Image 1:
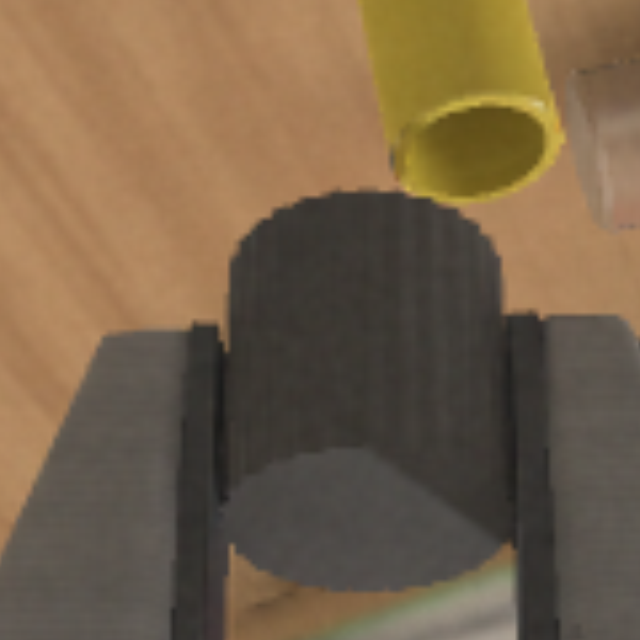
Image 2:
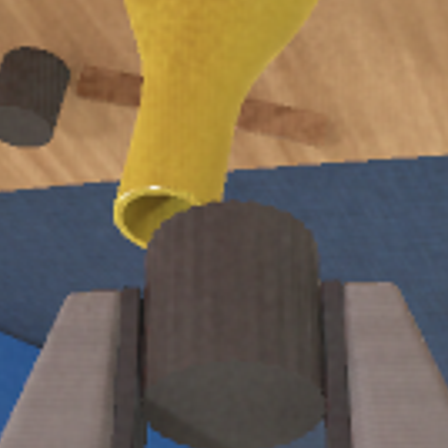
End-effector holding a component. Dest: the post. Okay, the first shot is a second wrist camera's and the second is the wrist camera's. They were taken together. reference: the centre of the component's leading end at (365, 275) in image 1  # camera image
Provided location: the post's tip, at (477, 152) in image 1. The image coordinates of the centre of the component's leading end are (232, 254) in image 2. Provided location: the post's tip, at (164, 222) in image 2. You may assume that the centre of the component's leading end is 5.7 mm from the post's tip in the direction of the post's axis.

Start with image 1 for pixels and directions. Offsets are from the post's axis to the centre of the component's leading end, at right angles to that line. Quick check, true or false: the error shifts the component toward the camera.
False

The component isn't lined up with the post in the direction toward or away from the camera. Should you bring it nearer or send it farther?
Nearer

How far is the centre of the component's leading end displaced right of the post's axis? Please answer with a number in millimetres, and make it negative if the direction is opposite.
-7.7

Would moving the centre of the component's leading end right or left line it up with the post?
right

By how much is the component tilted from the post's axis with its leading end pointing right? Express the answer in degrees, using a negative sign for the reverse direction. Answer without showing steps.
7

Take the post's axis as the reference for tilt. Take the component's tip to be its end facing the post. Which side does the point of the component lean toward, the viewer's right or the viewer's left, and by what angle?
The viewer's right, 7°

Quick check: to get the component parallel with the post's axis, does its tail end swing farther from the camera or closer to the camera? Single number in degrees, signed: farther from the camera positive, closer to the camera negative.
3

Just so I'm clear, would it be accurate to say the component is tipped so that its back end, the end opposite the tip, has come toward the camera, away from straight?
Yes

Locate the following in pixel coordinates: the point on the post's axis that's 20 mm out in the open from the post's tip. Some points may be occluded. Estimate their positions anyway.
(543, 447)

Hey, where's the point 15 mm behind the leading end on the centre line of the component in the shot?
(367, 503)

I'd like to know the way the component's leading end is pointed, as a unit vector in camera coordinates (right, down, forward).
[0.02, -0.84, 0.53]

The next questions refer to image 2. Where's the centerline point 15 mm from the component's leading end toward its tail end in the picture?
(233, 396)

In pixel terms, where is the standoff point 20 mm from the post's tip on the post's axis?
(127, 395)

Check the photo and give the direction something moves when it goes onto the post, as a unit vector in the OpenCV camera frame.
[0.16, -0.82, 0.55]

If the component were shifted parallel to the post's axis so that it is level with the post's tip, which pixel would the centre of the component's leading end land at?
(239, 208)

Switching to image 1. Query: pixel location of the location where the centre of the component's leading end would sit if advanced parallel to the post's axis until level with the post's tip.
(352, 198)
